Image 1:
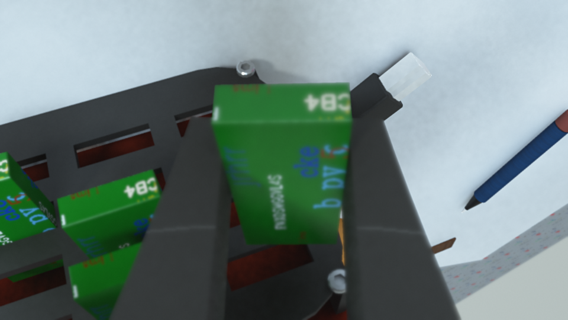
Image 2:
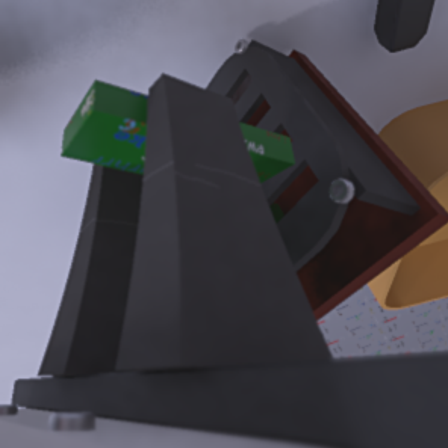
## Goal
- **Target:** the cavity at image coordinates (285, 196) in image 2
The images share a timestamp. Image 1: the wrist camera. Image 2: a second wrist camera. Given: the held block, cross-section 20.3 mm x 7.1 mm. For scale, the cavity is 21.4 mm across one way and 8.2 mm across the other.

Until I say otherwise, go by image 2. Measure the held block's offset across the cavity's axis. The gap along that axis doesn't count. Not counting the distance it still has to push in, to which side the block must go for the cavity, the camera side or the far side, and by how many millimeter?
To the far side, 3 mm.
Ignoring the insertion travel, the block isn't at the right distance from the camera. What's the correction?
Move it farther from the camera.
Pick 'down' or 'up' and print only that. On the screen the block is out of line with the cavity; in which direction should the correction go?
down
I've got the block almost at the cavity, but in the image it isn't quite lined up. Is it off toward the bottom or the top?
top
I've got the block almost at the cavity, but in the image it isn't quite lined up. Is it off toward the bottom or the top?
top
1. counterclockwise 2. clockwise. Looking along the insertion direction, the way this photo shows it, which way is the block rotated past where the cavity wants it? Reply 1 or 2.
2
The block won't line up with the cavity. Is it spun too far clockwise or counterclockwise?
It's spun 21° too far clockwise.
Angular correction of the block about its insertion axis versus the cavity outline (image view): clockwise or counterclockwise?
counterclockwise
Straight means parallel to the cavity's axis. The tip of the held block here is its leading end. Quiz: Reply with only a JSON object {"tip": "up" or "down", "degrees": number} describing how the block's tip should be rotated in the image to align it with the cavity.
{"tip": "down", "degrees": 2}
